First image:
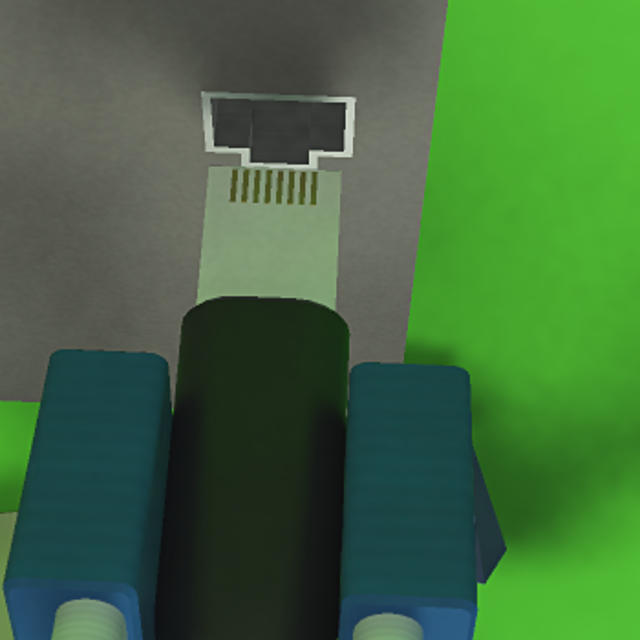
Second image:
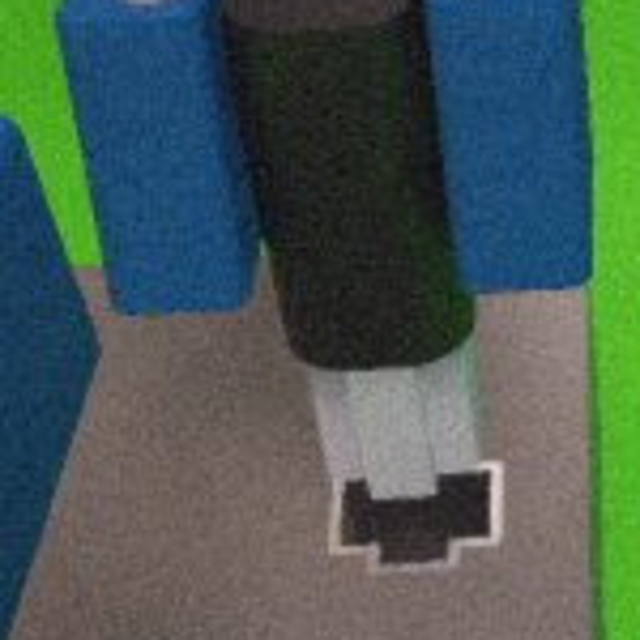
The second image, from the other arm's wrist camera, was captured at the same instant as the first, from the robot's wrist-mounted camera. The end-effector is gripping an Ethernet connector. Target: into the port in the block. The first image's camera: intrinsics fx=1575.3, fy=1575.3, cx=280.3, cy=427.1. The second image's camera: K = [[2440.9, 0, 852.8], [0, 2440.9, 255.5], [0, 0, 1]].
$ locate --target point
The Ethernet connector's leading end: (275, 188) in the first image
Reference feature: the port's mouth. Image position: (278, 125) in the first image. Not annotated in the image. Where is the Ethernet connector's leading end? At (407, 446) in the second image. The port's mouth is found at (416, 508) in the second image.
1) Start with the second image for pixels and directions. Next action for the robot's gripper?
It's lined up and straight, so guide it straight in.
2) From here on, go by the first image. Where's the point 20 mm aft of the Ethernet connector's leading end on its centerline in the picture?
(262, 384)
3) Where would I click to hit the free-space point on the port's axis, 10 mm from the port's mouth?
(272, 215)
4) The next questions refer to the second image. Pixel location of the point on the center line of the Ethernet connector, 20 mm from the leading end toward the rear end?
(374, 267)
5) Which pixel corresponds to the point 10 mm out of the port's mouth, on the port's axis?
(401, 426)
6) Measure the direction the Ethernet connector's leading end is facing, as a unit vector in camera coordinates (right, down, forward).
[0.00, 0.72, 0.69]
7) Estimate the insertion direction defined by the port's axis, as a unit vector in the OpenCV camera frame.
[0.00, 0.72, 0.70]
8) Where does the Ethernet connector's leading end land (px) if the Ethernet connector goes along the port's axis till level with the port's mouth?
(418, 505)
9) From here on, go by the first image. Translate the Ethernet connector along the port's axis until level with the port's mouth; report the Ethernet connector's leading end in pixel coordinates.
(280, 123)
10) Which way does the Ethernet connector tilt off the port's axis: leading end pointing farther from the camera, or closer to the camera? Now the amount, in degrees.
0°
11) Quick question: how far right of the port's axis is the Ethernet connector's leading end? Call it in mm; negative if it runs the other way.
0.1
